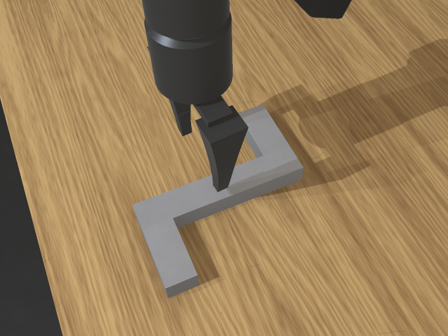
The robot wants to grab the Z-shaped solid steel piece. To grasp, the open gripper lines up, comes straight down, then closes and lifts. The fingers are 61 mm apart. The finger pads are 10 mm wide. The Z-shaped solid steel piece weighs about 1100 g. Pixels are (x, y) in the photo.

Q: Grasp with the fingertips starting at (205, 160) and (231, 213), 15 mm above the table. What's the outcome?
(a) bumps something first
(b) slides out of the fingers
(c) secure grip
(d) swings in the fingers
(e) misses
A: c
